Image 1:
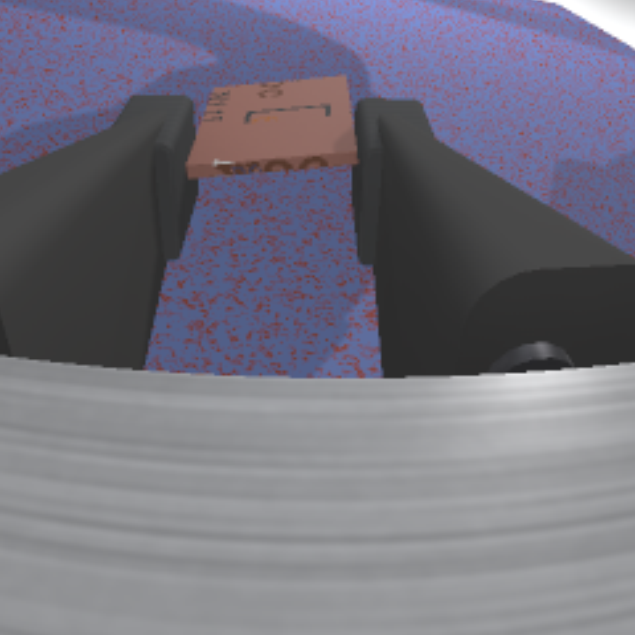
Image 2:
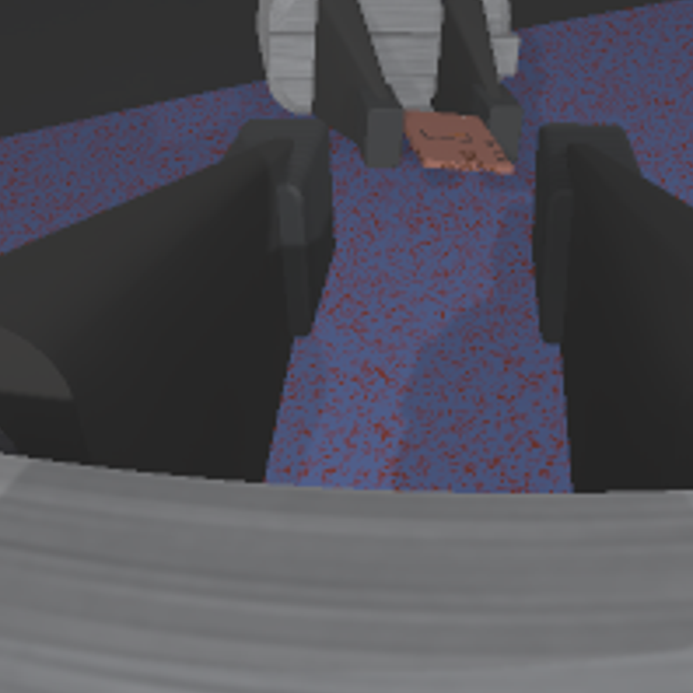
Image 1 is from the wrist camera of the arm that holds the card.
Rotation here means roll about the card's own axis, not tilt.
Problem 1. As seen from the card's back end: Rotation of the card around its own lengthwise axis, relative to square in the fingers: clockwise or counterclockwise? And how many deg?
7° counterclockwise

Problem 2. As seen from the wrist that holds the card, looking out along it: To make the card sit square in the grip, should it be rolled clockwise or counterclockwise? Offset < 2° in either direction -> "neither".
Clockwise
